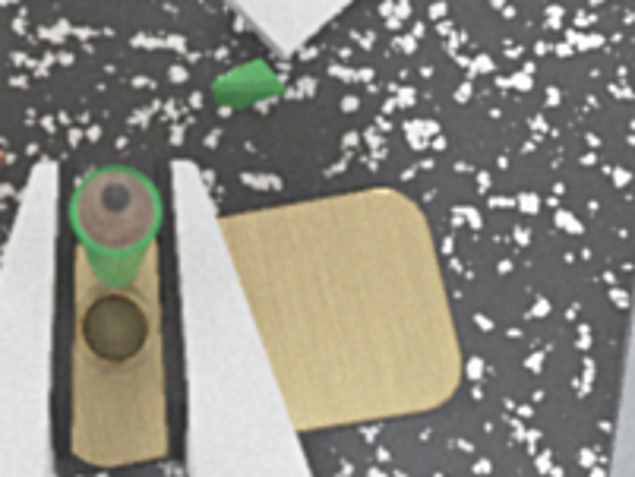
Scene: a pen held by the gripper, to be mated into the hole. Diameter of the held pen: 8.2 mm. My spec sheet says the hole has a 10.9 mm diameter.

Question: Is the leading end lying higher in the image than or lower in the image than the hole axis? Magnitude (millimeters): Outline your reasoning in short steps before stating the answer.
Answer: Leading end at (115,264), hole at (114,327)
Gap along the axis ≈ 0.2 mm
Pushed straight in, it lands at (115,264)
Its miss has a component of 63.7 px up in the image
Scale that way ≈ 6.16 px/mm
Offset = 63.7 / 6.16 = 10.3 mm
Answer: 10.3 mm higher
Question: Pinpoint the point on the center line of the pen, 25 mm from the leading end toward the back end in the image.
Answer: (115,256)
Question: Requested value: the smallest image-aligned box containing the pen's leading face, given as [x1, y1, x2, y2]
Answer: [96, 245, 134, 282]
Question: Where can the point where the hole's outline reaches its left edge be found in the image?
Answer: (81,327)
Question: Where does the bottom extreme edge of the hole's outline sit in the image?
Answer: (115,361)
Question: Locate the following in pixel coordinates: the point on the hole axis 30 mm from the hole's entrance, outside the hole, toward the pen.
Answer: (114,326)
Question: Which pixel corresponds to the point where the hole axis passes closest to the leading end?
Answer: (114,327)
